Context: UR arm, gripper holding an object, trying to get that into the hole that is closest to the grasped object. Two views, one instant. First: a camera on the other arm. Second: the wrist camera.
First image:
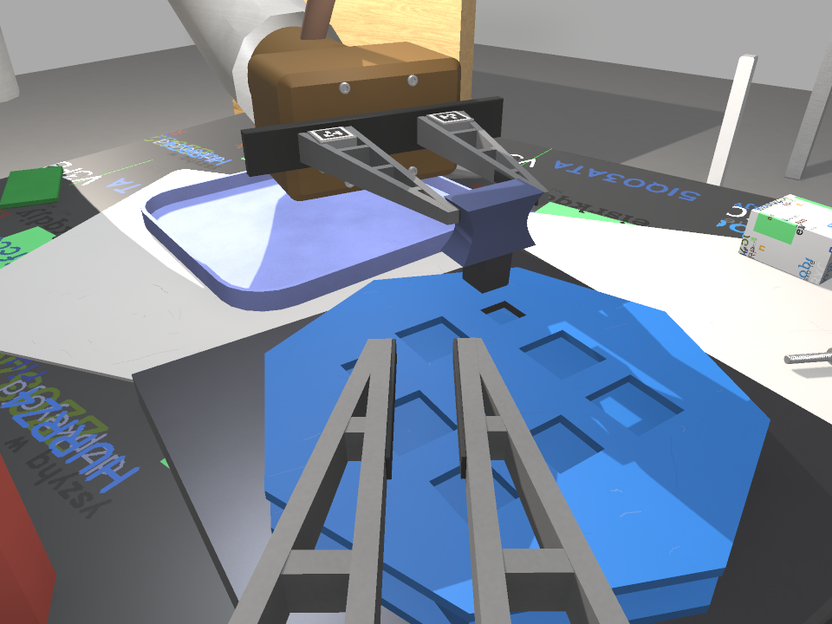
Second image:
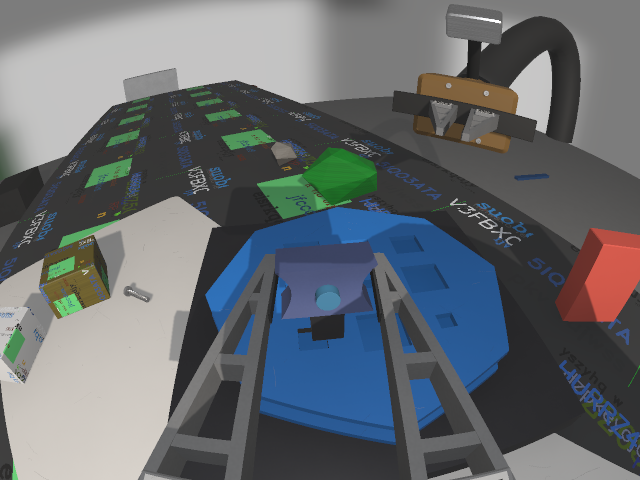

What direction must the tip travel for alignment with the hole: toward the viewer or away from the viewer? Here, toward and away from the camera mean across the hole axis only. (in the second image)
away
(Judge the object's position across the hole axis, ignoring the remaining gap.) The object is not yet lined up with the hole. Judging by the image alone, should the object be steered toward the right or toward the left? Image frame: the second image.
Toward the left
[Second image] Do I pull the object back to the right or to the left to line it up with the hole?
left
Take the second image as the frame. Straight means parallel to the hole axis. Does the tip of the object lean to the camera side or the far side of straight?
It leans to the camera side, by 2.0°.
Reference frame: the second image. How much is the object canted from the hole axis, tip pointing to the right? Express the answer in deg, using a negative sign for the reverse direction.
0.5
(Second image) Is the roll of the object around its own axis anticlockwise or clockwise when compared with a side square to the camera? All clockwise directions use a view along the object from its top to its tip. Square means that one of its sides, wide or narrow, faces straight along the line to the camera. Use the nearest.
anticlockwise
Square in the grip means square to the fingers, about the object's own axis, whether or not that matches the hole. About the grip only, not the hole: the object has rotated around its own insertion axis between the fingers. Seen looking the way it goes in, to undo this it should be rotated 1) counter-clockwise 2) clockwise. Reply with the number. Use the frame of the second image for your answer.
2
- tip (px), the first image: (485, 282)
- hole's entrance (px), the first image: (503, 312)
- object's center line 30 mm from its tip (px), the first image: (492, 211)
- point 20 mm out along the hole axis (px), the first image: (507, 268)
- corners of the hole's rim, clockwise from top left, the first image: (479, 309), (505, 300), (526, 315), (501, 325)
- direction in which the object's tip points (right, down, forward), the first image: [-0.03, 0.83, 0.56]
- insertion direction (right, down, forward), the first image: [-0.01, 0.84, 0.54]
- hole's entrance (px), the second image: (312, 338)
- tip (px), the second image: (326, 328)
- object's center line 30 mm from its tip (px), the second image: (325, 272)
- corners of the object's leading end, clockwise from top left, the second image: (310, 319), (338, 317), (343, 338), (313, 340)
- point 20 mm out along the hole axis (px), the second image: (311, 308)
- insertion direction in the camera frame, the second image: [0.02, 0.83, 0.56]
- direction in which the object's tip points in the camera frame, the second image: [0.03, 0.84, 0.54]
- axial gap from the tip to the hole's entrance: 12.8 mm
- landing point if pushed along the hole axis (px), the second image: (326, 347)
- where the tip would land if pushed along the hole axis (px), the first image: (482, 310)
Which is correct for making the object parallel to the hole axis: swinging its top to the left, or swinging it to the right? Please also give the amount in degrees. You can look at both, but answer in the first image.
left, 1.7°
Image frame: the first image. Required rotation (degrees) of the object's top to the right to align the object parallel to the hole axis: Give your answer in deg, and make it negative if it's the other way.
-1.7
